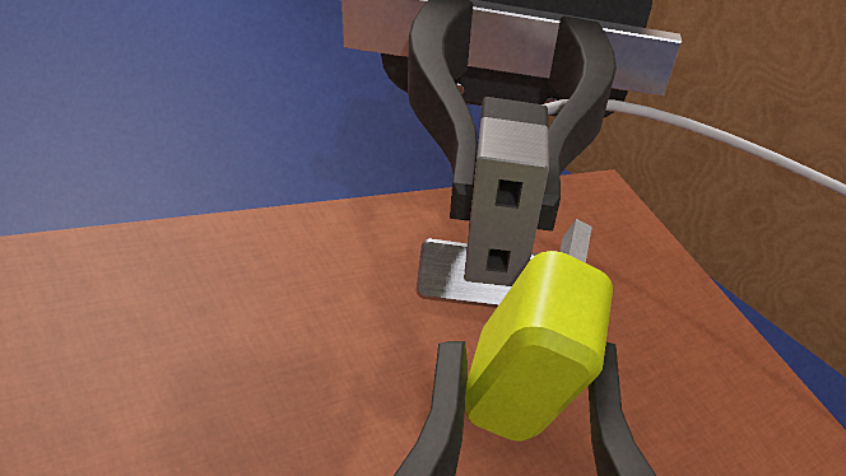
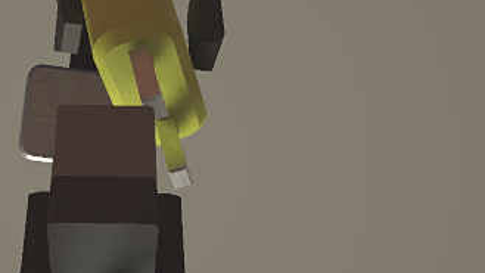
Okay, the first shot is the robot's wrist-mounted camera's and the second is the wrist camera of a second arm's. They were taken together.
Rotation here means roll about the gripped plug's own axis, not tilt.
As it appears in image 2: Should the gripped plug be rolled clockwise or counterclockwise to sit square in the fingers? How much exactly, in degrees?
Clockwise, 26 deg
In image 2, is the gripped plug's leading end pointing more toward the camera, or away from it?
Toward
